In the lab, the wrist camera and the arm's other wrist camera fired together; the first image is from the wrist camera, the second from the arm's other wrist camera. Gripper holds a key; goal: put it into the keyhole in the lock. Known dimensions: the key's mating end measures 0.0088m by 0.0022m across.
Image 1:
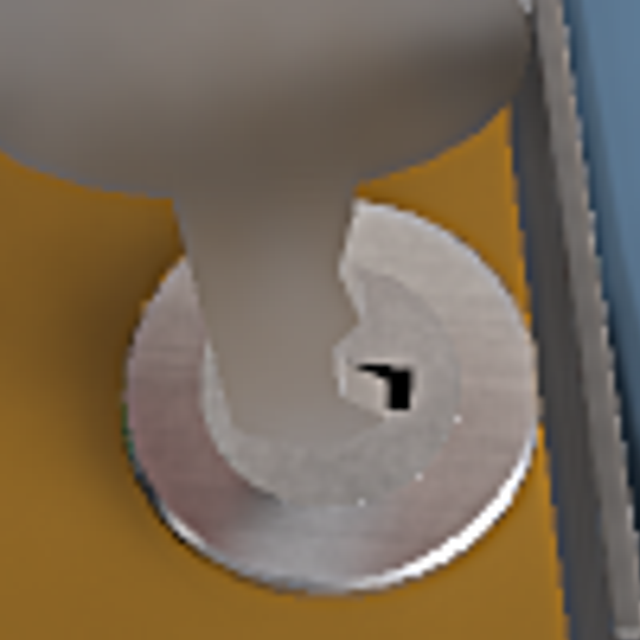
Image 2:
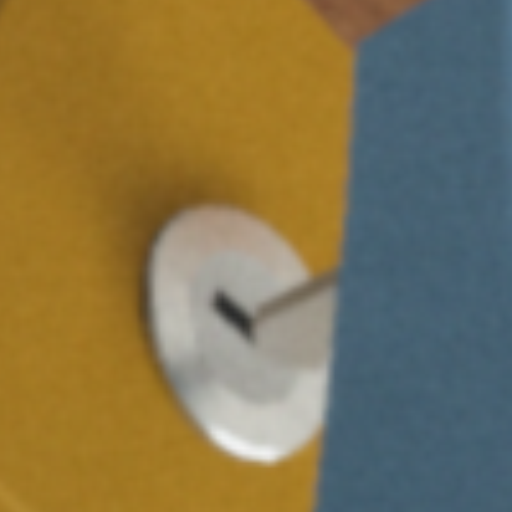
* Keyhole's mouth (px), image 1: [330, 383]
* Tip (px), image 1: [318, 427]
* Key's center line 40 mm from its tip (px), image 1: [241, 56]
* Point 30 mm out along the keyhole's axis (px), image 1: [317, 129]
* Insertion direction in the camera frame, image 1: [0.01, 0.56, 0.83]
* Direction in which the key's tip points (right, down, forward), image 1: [0.07, 0.57, 0.82]
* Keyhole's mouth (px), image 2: [247, 327]
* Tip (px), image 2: [268, 350]
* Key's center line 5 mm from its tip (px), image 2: [307, 332]
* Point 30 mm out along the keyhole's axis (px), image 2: [509, 221]
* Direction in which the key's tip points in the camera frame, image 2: [-0.68, 0.35, 0.64]
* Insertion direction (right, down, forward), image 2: [-0.72, 0.31, 0.62]
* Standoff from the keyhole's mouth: 4 mm
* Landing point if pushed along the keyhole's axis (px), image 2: [233, 364]
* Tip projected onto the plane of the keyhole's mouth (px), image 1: [320, 458]
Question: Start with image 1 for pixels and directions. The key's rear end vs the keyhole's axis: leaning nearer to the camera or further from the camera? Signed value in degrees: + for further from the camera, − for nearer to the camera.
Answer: 0.8
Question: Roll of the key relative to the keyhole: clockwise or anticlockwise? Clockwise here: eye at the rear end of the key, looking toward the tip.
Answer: Anticlockwise
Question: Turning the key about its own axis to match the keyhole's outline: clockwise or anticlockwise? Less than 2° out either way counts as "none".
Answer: Clockwise
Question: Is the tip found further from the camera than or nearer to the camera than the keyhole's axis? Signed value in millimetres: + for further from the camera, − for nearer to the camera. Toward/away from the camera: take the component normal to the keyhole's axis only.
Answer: -4
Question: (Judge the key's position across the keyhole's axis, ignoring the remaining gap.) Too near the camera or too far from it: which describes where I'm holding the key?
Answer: Too near the camera.
